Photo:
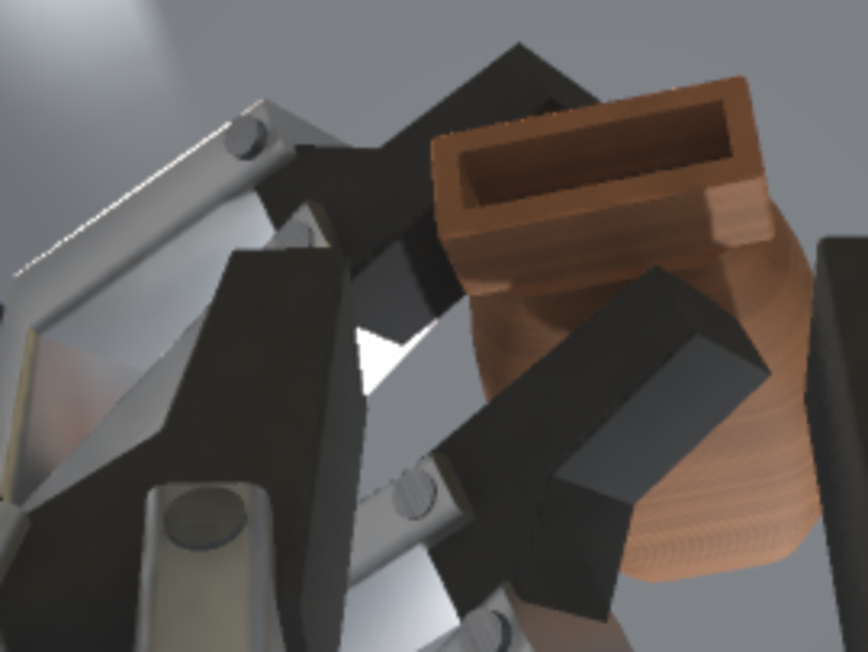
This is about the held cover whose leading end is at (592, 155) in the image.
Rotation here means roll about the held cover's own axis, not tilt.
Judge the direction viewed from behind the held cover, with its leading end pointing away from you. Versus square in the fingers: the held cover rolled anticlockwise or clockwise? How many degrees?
19° anticlockwise

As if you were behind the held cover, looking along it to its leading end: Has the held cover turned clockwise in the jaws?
no

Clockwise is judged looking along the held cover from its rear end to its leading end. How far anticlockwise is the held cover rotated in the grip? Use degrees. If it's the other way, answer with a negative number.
19

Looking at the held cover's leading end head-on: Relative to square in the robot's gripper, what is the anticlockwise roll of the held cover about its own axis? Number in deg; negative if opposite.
-19
